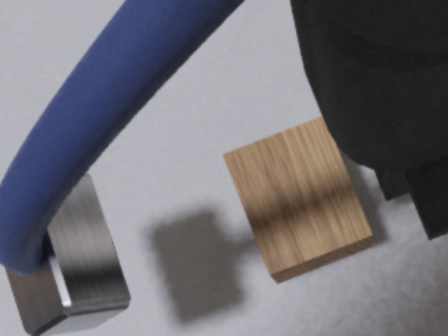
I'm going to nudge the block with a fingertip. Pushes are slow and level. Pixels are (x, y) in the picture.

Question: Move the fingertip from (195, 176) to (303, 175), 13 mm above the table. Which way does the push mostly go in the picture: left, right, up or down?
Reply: right

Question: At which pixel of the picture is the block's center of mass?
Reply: (300, 202)

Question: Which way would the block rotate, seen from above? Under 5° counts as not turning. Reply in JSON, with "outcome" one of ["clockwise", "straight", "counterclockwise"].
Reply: {"outcome": "clockwise"}
